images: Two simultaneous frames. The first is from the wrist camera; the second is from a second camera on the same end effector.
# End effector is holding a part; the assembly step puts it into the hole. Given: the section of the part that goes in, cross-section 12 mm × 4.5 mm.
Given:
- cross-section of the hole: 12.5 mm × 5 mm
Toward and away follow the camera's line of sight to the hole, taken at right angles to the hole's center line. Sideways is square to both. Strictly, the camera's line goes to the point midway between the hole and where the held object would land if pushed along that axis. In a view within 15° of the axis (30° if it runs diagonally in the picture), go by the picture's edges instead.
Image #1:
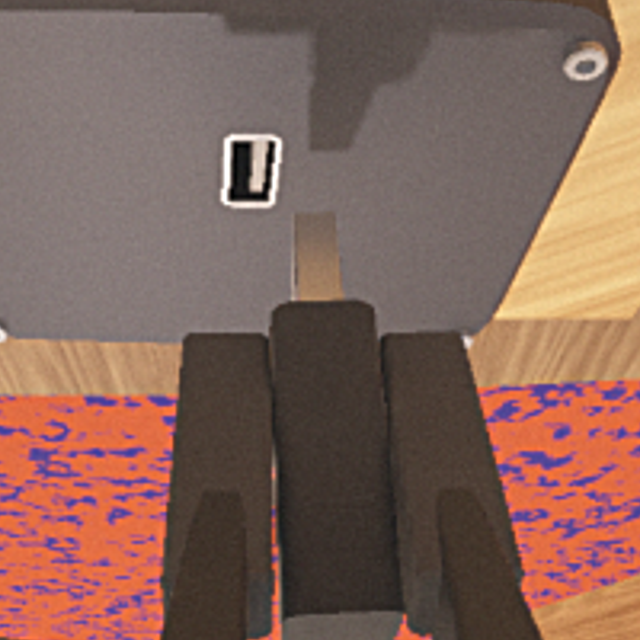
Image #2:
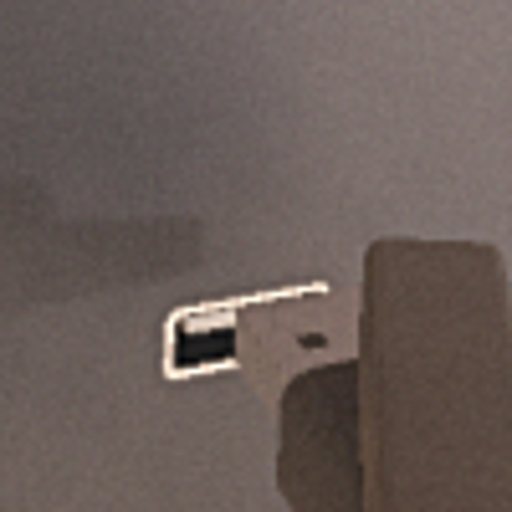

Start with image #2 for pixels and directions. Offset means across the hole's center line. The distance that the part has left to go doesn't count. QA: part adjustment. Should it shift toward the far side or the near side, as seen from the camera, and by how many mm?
Far side, 5 mm
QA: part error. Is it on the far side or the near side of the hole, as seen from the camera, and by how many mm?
Near side, 5 mm
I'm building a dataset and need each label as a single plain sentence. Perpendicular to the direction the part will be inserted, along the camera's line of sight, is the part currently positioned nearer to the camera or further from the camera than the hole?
It is positioned nearer to the camera.
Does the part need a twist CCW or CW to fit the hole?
It needs a 3° twist CW.
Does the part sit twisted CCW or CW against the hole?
It sits twisted 3° CCW.
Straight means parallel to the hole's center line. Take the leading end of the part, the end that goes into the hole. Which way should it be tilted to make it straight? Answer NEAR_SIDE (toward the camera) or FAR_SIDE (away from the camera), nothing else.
NEAR_SIDE
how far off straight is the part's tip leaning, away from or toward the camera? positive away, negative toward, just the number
+4°
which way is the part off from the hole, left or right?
right
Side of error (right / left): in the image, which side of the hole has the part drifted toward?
Right
